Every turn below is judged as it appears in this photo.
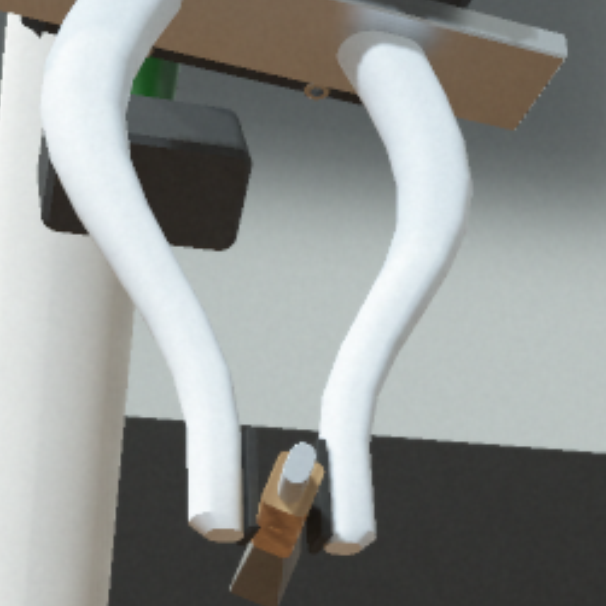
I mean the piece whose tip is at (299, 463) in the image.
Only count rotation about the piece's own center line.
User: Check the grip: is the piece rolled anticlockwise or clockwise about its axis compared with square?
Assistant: clockwise

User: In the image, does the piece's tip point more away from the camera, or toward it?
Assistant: toward
